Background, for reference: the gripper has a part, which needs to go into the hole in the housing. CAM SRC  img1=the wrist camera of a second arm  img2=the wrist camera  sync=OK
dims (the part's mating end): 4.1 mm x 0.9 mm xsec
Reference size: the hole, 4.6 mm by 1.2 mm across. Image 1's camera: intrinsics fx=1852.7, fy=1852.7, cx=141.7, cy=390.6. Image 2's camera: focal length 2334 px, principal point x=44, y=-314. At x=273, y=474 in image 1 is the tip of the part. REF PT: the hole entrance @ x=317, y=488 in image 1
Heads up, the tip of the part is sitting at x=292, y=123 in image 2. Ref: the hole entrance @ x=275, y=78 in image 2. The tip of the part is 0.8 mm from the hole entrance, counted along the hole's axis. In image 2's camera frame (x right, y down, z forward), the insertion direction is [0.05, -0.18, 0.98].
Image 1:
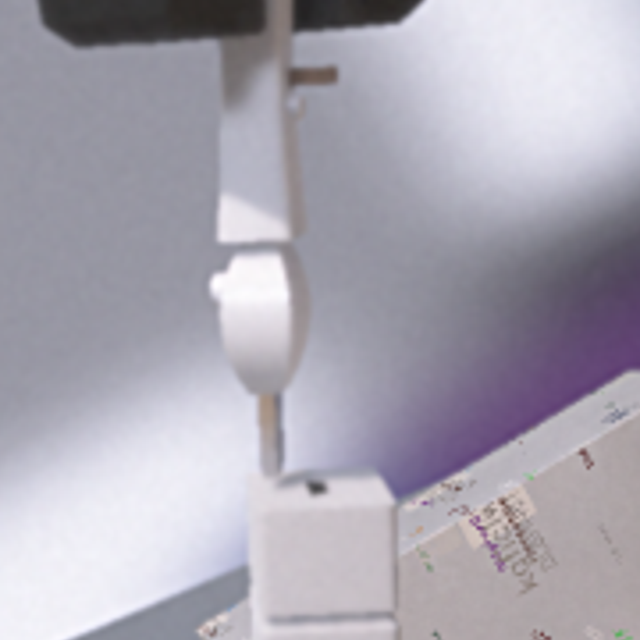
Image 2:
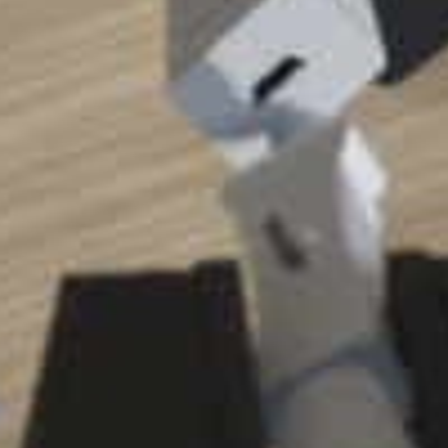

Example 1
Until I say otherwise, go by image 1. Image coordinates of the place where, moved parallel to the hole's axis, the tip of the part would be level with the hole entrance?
x=274, y=486
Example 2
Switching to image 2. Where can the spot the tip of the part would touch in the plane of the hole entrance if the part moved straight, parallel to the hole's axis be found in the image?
x=291, y=118
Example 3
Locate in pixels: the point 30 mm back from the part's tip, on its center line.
x=324, y=343
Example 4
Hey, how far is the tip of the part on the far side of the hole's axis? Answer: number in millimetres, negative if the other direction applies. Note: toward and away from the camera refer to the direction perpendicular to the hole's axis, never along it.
+2.7
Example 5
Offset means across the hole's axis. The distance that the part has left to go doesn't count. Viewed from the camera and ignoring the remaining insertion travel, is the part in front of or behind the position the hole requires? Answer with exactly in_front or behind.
behind
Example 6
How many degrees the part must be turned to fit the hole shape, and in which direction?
13° counterclockwise
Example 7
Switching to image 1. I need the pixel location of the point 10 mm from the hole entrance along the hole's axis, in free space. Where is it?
x=311, y=326
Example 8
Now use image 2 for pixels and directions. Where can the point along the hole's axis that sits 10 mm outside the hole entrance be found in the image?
x=283, y=138
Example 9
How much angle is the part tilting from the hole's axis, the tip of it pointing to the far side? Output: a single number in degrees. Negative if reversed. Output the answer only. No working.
0
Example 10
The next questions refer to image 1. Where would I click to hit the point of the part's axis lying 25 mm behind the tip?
x=257, y=66
